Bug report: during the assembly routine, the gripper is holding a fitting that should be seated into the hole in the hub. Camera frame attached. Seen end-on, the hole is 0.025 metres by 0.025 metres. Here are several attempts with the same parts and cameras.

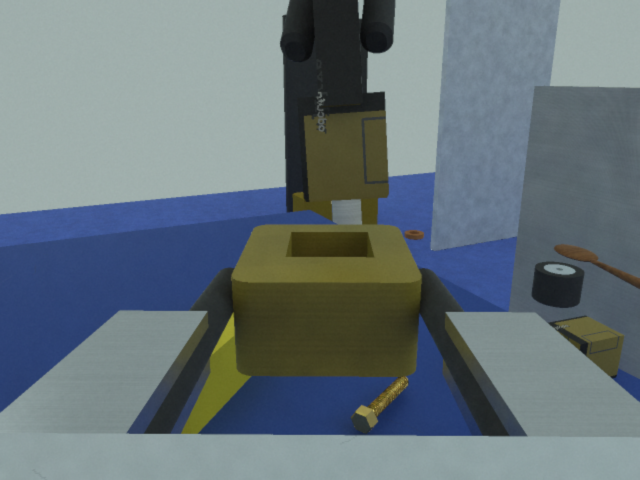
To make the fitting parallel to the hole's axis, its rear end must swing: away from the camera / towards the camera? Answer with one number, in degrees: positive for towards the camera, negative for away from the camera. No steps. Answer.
9.1

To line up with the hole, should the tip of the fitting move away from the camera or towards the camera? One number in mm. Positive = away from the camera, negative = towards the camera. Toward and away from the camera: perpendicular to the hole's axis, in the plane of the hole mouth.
0.0

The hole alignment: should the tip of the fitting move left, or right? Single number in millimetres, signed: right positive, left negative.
-5.3

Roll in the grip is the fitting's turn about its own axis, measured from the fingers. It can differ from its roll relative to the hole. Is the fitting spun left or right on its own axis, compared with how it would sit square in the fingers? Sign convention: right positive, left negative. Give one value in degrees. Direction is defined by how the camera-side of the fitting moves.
8.6

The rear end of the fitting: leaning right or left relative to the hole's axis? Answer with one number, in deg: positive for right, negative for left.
-3.7
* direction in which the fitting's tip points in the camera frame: [0.06, 0.99, 0.14]
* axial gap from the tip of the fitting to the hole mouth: 14.4 mm

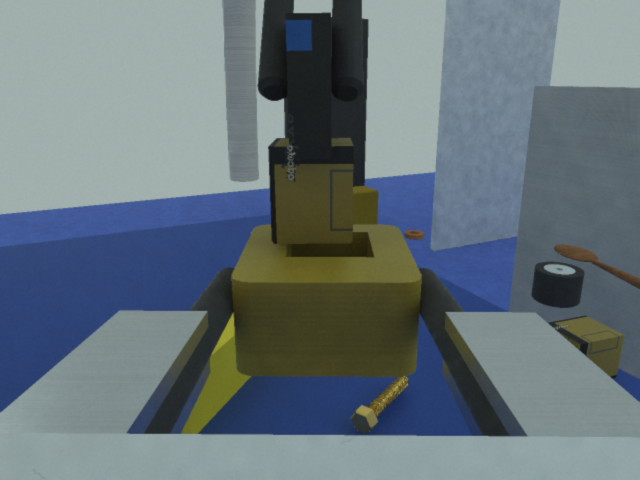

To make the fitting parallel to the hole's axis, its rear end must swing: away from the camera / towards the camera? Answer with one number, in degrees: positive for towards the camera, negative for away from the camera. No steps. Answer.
0.6

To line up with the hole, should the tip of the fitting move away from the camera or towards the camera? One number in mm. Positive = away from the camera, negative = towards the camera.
-4.3

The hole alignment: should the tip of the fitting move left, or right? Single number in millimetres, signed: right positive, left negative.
5.0

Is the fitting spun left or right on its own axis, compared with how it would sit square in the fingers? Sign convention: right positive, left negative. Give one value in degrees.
0.0

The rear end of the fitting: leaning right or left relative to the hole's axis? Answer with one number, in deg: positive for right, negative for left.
-0.5
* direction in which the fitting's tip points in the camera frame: [0.01, 0.96, 0.29]
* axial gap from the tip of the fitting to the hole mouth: 2.0 mm

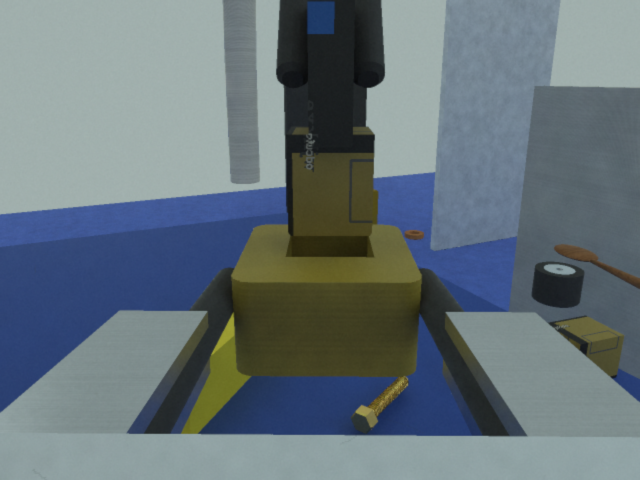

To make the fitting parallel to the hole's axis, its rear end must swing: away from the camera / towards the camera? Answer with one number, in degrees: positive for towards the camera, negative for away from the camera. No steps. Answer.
0.0

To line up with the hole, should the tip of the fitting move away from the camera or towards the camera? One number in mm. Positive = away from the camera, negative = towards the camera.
0.0

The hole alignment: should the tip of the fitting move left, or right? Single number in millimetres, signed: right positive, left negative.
0.0

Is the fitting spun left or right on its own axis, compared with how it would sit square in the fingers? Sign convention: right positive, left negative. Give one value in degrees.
0.0

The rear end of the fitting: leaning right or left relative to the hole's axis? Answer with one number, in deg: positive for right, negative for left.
0.0
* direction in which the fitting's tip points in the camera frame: [0.00, 0.95, 0.30]
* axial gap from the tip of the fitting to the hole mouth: 5.8 mm

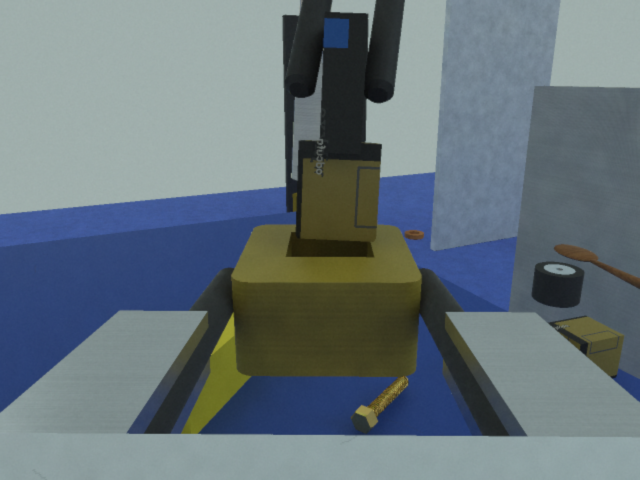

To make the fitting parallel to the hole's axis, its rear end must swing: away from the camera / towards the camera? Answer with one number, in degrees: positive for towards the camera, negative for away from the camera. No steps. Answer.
6.1

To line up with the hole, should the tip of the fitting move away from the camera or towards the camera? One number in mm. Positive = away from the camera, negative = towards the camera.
-5.1

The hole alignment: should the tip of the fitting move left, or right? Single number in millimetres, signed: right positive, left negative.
-1.7

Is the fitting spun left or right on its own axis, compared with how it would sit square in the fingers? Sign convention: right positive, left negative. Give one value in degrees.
7.6

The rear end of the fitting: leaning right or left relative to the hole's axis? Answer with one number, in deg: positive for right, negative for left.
2.3
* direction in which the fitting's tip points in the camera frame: [-0.04, 0.98, 0.19]
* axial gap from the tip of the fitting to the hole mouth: 1.8 mm

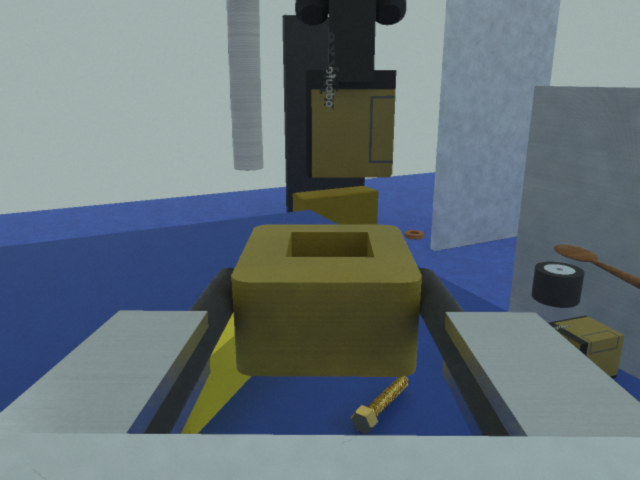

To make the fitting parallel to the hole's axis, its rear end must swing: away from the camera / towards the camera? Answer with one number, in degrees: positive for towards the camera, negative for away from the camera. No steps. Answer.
0.4

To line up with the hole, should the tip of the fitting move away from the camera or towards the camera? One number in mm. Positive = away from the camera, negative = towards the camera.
-2.0

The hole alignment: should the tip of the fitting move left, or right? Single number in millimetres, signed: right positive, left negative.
-5.2

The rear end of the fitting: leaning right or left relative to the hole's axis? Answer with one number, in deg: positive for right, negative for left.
0.0
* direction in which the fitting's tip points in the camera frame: [0.00, 0.96, 0.29]
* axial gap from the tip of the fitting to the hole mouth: 21.9 mm

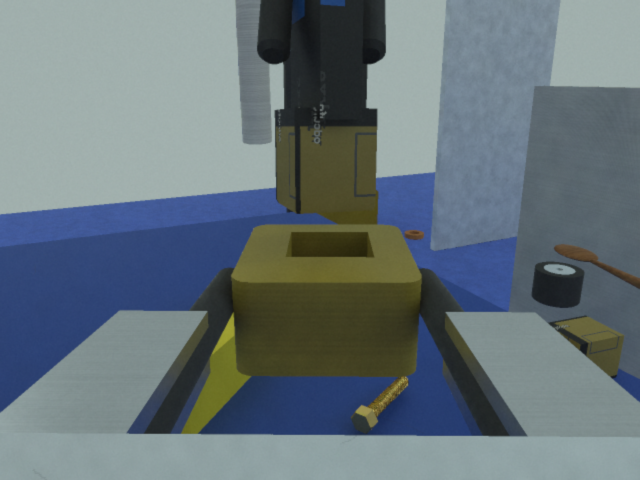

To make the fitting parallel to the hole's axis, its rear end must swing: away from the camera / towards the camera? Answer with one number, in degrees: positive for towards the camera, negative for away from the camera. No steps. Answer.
5.1

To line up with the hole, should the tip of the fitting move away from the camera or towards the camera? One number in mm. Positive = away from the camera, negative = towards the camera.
0.0

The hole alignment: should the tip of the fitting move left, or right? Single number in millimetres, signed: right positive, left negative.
1.9

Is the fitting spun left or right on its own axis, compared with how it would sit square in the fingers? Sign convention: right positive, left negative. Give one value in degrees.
20.0

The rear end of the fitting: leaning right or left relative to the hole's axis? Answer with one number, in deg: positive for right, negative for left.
0.1
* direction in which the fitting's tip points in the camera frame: [0.00, 0.98, 0.21]
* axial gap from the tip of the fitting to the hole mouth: 11.6 mm
